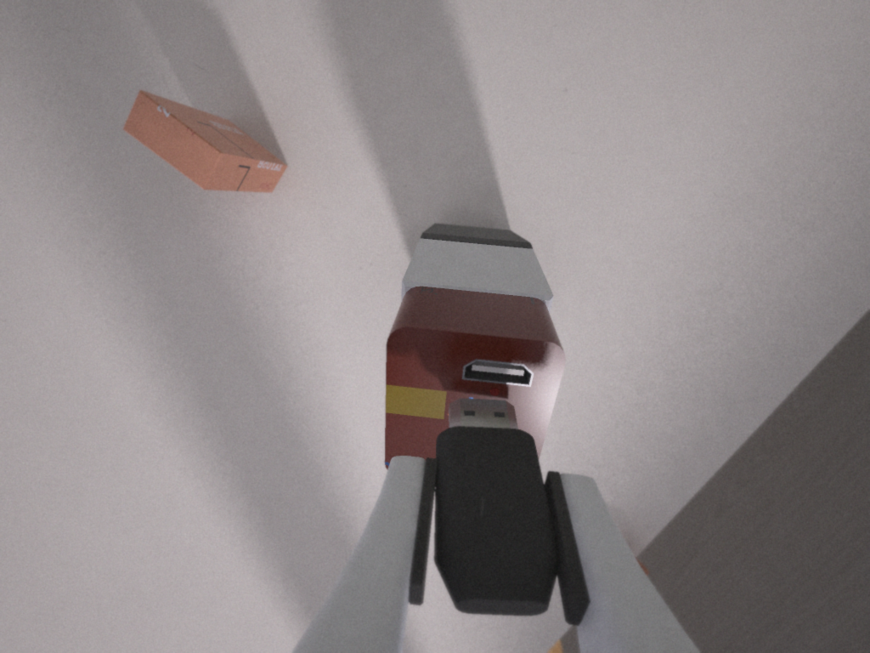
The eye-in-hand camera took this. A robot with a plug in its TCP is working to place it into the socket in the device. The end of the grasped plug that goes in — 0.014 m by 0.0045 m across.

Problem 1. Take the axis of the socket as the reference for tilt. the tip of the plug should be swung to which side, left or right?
right

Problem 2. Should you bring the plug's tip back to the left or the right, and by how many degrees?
The right, 3°

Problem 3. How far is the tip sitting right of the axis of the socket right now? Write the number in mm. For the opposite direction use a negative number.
-4.0

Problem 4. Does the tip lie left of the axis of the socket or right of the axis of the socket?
left

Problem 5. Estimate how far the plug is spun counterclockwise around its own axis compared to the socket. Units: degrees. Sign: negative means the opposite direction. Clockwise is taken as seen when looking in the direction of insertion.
1

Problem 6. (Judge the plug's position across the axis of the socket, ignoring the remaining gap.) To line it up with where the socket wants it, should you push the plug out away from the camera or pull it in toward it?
Pull in

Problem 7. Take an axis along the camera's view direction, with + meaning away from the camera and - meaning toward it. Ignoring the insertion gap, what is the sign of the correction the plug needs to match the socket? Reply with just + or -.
-

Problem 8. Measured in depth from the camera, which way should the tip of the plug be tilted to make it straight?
Away from the camera

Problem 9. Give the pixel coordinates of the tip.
(481, 405)

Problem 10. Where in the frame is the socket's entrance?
(498, 372)

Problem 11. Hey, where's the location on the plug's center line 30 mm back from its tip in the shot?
(496, 552)

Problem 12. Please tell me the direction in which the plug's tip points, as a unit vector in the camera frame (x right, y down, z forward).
[0.02, -0.61, 0.79]

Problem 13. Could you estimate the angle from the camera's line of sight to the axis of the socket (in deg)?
35°

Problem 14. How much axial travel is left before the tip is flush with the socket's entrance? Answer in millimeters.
3.3 mm

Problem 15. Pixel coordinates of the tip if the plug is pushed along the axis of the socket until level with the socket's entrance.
(481, 395)

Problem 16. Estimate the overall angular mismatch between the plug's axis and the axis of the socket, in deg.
10°
